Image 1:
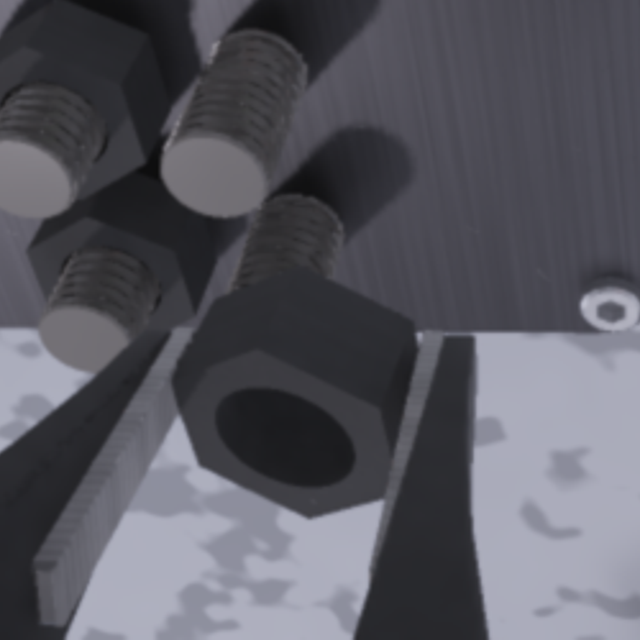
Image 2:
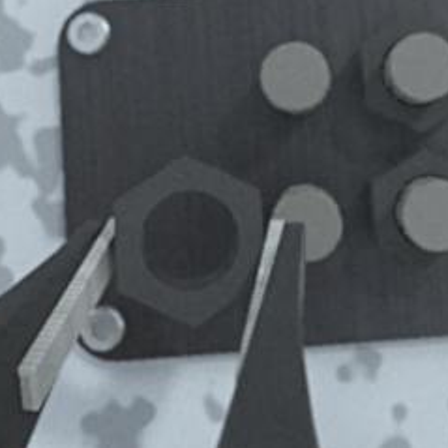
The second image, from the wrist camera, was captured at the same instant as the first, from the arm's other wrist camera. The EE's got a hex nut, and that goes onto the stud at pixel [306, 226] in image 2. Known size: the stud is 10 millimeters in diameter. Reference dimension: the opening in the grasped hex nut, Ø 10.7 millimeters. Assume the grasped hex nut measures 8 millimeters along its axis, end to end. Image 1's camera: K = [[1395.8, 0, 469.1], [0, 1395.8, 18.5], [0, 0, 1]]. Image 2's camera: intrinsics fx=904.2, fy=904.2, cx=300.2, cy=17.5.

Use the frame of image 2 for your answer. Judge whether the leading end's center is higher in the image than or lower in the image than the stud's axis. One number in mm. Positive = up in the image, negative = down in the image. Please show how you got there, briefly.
Leading end at x=189, y=233, stud at x=306, y=226
Gap along the axis ≈ 18.0 mm
Pushed straight on, it lands at x=205, y=218
Its miss has a component of 7.5 px up in the image
Scale that way ≈ 7.41 px/mm
Offset = 7.5 / 7.41 = 1.0 mm
Final answer: 1.0
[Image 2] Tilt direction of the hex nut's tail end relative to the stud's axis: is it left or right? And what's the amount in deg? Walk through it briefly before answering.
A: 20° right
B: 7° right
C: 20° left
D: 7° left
Leading end at x=189, y=233
10 mm back along its center line: x=190, y=241
If it were straight, that would be at x=178, y=243
The difference has a component of 11.8 px right
At about 9.33 px/mm, that's 11.8 / 9.33 = 1.3 mm
Its tail end leans asin(1.3 / 10) = 7° that way, so its leading end points left
Final answer: B
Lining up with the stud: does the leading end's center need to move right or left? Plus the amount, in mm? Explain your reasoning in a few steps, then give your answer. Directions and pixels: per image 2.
Leading end at x=189, y=233, stud at x=306, y=226
Gap along the axis ≈ 18.0 mm
Pushed straight on, it lands at x=205, y=218
Its miss has a component of 100.7 px left
Scale that way ≈ 7.26 px/mm
Offset = 100.7 / 7.26 = 13.9 mm
Final answer: right, 13.9 mm
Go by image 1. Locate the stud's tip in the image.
x=212, y=178
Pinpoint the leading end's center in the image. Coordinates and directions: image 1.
x=324, y=349
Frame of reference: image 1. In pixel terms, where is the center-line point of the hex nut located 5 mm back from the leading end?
x=301, y=400
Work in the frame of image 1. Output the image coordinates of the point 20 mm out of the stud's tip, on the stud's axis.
x=139, y=349
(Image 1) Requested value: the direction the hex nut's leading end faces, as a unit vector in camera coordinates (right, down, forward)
[0.25, -0.56, 0.79]
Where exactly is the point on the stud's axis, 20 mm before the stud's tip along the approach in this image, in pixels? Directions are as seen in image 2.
x=307, y=243
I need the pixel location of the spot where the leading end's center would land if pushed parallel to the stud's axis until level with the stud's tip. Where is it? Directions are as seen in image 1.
x=368, y=194
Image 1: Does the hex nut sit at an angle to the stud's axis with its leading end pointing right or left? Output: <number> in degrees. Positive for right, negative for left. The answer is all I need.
6
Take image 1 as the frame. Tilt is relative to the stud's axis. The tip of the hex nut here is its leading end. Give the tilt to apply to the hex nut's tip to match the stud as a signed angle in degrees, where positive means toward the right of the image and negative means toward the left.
-6°
